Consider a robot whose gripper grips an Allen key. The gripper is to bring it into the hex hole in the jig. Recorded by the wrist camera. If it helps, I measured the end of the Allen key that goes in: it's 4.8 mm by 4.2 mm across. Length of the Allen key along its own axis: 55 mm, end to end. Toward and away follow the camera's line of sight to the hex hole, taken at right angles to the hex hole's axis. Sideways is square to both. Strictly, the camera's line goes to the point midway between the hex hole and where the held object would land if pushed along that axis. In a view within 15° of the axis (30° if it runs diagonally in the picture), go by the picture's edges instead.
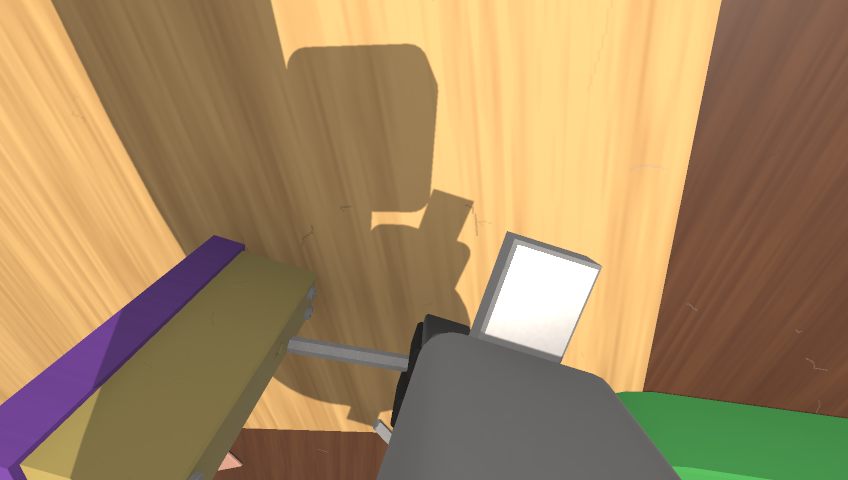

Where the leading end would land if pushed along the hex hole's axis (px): x=284, y=342
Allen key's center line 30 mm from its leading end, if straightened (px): x=386, y=373
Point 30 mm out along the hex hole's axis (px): x=378, y=381
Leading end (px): x=289, y=344
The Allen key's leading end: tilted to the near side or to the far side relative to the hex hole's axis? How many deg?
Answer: Far side, 9°
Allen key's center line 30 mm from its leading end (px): x=389, y=360
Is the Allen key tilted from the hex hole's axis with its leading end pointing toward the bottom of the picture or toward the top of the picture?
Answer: Down
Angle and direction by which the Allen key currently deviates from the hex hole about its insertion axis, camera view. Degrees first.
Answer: 18° clockwise
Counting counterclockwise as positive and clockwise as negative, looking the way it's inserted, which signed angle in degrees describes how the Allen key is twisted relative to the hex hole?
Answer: -18°
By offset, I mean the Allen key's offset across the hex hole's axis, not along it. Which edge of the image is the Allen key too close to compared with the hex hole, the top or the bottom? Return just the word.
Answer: top
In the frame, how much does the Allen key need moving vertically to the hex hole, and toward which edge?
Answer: 2.8 mm, toward the bottom edge
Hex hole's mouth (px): x=278, y=351
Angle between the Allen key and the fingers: 86°
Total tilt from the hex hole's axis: 11°
